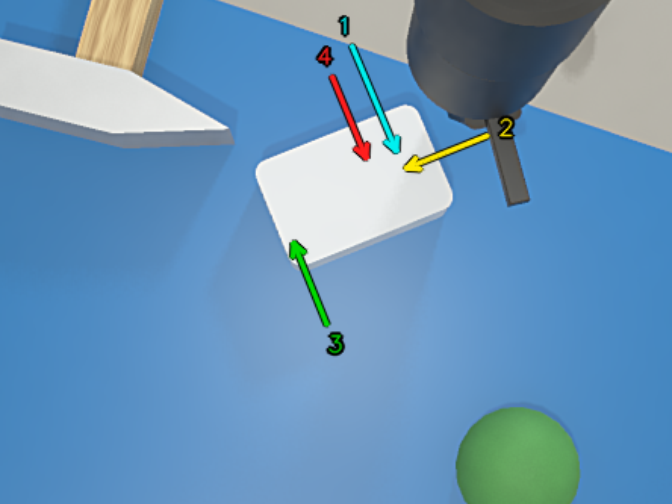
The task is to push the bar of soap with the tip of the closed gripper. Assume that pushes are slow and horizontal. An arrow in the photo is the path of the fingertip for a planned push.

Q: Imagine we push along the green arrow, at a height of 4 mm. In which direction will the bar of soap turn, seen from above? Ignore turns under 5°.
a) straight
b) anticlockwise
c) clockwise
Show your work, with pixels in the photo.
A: The push goes from (326, 324) to (293, 243).
In the photo, it goes mostly up.
The center of mass is at (353, 189).
The push's line passes left of the center of mass.
Pushing up, left of the center of mass, turns it clockwise.
Answer: c
